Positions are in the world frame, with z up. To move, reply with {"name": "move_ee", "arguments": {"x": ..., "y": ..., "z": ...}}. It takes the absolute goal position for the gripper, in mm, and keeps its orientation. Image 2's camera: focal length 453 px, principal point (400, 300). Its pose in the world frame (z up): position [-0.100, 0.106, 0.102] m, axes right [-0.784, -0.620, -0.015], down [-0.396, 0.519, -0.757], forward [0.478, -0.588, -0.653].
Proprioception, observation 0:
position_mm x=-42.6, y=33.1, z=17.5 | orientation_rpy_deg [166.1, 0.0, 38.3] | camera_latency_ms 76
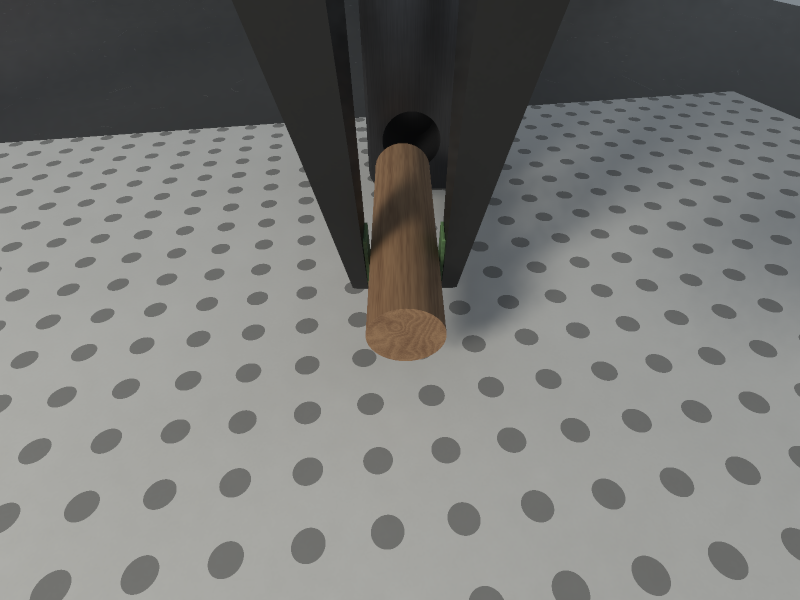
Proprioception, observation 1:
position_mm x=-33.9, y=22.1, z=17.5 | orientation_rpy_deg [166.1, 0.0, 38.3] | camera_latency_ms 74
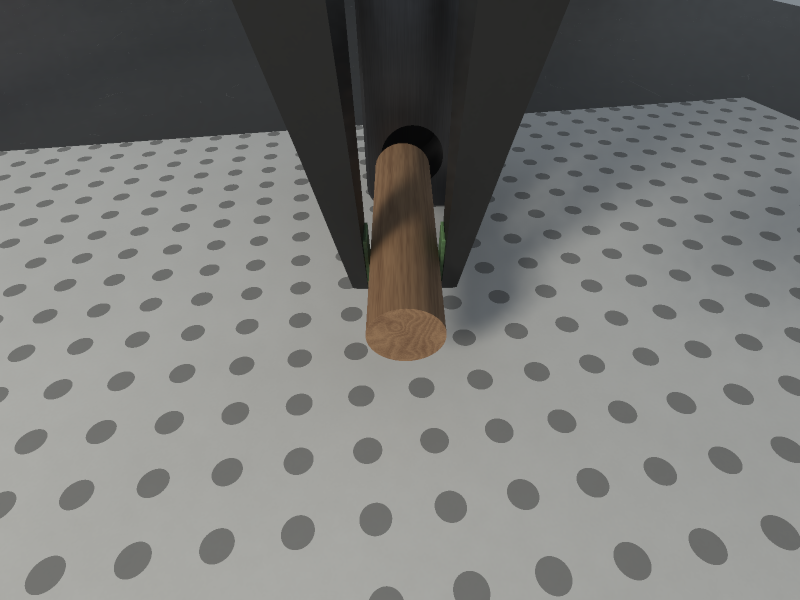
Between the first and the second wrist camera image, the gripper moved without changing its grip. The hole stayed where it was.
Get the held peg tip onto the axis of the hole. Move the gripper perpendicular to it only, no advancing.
{"name": "move_ee", "arguments": {"x": -36.7, "y": 19.9, "z": 21.7}}

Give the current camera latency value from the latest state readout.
74 ms
